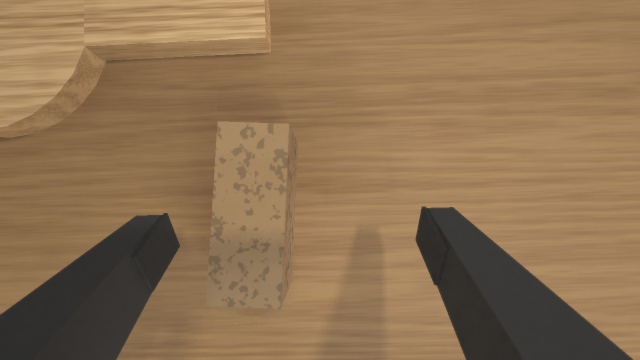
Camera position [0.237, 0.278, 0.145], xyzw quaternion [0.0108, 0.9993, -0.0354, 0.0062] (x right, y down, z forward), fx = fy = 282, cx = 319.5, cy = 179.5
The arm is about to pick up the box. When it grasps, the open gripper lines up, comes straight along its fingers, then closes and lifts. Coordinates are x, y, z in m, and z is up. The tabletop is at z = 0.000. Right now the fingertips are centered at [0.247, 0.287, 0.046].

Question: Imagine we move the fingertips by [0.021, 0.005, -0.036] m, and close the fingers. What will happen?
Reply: It's held firmly, and lifts cleanly.

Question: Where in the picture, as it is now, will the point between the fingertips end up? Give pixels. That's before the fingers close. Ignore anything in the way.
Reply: [259, 230]

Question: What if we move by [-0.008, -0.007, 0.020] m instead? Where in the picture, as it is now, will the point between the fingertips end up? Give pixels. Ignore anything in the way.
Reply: [315, 206]

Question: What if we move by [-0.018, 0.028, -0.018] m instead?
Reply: [344, 291]

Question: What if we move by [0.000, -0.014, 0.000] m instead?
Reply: [295, 187]

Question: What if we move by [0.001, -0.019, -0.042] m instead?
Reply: [302, 181]

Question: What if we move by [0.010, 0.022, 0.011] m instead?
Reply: [260, 304]

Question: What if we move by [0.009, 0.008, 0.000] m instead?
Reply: [268, 251]

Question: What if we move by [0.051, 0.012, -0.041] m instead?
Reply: [200, 245]
